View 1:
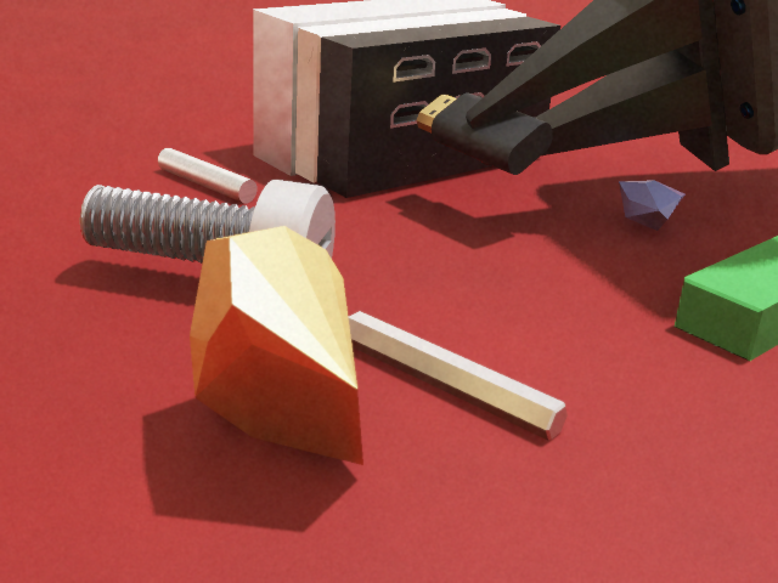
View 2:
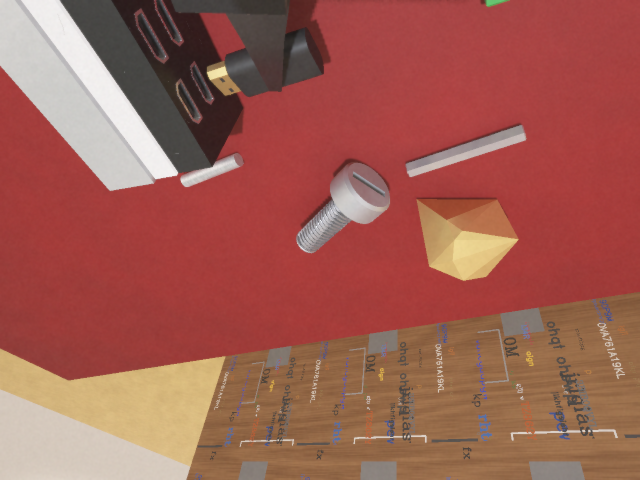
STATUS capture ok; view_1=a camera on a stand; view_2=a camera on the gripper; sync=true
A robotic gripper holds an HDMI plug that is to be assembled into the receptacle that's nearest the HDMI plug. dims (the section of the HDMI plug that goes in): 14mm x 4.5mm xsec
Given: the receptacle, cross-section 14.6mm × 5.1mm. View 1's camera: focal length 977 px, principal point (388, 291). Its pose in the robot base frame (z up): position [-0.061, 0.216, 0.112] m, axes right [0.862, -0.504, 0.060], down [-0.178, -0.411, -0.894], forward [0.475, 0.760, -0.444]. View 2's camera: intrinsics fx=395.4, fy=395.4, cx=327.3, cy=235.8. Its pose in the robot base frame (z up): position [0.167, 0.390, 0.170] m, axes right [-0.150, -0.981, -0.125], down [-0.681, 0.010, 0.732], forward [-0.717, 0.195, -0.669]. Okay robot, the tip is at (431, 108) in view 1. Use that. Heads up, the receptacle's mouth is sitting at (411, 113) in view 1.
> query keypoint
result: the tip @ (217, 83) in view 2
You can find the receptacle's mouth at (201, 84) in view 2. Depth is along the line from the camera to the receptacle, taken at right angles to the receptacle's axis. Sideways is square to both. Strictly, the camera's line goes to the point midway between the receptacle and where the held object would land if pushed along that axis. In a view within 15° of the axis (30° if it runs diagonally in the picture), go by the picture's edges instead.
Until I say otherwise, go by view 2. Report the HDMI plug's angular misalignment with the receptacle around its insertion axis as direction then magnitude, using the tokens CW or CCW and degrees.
CCW 26
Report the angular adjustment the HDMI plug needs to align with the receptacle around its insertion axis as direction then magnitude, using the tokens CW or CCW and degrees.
CW 26
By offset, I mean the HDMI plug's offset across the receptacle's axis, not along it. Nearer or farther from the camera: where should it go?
farther
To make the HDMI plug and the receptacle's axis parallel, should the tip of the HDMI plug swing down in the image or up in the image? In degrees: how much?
up, 3°
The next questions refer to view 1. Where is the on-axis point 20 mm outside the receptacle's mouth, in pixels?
(453, 130)
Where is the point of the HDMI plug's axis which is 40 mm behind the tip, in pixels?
(528, 148)
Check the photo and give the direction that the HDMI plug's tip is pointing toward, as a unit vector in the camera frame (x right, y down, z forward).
[-0.65, -0.40, 0.64]
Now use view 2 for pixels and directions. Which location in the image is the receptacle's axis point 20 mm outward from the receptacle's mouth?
(246, 73)
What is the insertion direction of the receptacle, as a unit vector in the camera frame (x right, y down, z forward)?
[-0.95, 0.10, 0.29]
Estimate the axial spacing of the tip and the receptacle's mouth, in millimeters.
9.0 mm
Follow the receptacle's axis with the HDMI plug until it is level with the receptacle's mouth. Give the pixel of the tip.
(197, 88)
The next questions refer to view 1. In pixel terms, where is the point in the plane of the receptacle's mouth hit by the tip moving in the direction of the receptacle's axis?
(413, 101)
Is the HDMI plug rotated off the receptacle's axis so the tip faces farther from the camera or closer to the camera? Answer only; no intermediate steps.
closer
